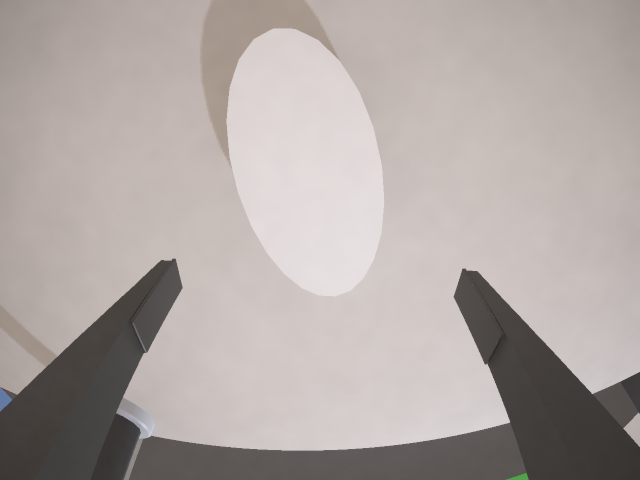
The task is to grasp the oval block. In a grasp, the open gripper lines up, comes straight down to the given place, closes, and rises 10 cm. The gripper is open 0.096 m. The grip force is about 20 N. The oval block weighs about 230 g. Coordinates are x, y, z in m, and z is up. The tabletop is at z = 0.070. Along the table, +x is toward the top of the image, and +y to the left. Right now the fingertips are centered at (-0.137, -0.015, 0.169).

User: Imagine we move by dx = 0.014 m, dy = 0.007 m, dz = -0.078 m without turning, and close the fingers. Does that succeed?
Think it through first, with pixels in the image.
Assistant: Open fingertips: (219, 169) and (398, 174)
Their height above the table: 0.022 m
Way in: clear.
The fingers overlap it by 0.007 m from their tips.
Width at the pads: 0.078 m
Once gripped, the pads press on it about 10° from head-on.
Weight: about 230 g
Center of mass: (309, 170), 0.002 m horizontally from the middle of where it's gripped
The pads can hold that.
Answer: Yes

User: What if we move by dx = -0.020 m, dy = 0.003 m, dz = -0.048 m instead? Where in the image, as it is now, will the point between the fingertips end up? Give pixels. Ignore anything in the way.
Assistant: (315, 256)

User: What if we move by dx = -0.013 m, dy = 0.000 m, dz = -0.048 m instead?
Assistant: (320, 242)

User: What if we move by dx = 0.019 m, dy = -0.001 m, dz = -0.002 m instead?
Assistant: (322, 225)

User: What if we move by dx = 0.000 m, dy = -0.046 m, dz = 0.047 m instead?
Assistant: (506, 391)

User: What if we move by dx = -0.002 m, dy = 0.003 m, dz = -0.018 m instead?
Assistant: (312, 257)

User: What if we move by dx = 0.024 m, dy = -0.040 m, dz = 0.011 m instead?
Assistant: (465, 230)

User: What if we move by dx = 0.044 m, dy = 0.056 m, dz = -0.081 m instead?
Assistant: (215, 116)

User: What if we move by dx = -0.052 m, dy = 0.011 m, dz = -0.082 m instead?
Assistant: (304, 270)
